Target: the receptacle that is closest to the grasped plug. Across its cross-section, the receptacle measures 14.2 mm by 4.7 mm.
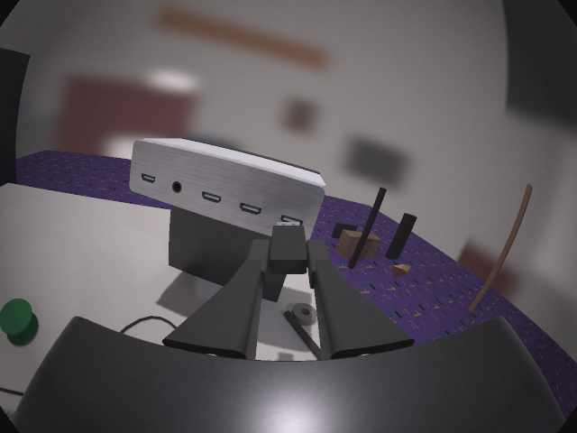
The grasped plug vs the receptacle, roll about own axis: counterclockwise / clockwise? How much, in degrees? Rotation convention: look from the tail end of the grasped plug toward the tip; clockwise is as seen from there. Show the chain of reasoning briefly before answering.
Across its tip, its midline runs from (277, 224) to (299, 224)
Matched to the receptacle, that would run from (277, 222) to (298, 227)
So it's rolled about 16° counterclockwise
=> counterclockwise, 16°
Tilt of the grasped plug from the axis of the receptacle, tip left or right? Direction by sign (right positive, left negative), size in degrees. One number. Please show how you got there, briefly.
Tip at (288, 224)
30 mm back along its center line: (288, 251)
If it were straight, that would be at (284, 245)
The difference has a component of 5.0 px right
At about 1.96 px/mm, that's 5.0 / 1.96 = 2.6 mm
Its tail end leans asin(2.6 / 30) = 5° that way, so its tip points left
=> -5
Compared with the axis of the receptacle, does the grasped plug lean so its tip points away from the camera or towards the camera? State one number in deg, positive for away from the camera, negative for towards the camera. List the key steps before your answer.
Tip at (288, 224)
30 mm back along its center line: (288, 251)
If it were straight, that would be at (284, 245)
The difference has a component of 5.3 px away from the camera
At about 1.74 px/mm, that's 5.3 / 1.74 = 3.0 mm
Its tail end leans asin(3.0 / 30) = 6° that way, so its tip points towards the camera
=> -6
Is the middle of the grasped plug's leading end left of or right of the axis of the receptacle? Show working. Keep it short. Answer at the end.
Tip at (288, 224), receptacle at (291, 221)
Gap along the axis ≈ 5.6 mm
Pushed straight in, it lands at (289, 221)
Its miss has a component of 2.3 px left
Scale that way ≈ 1.51 px/mm
Offset = 2.3 / 1.51 = 1.5 mm
=> left
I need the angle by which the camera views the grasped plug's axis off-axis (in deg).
27°
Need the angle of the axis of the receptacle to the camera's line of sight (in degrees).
19°
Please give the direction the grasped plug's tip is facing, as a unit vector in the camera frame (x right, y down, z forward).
[0.00, -0.41, 0.91]
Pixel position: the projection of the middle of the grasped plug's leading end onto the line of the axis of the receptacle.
(291, 224)
